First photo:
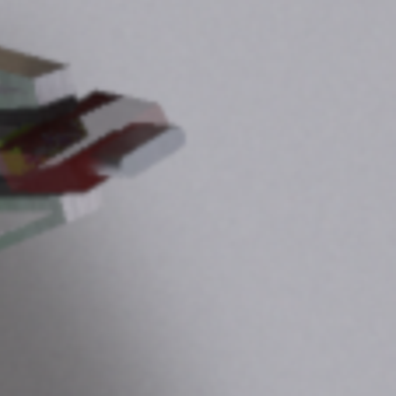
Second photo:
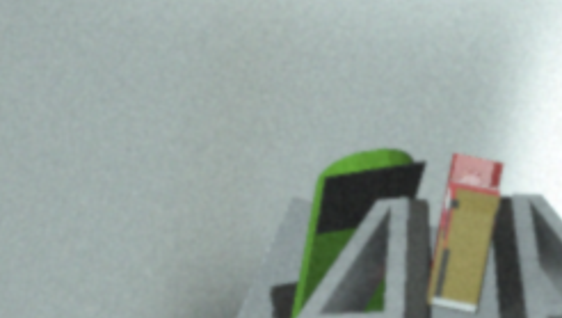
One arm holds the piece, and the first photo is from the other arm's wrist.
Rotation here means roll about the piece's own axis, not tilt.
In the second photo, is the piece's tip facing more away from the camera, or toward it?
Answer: away
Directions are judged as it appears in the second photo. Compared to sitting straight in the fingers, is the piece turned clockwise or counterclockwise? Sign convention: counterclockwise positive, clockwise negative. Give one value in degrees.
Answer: -13.6
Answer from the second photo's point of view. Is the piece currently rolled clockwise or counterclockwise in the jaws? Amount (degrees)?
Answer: clockwise, 13.6 degrees
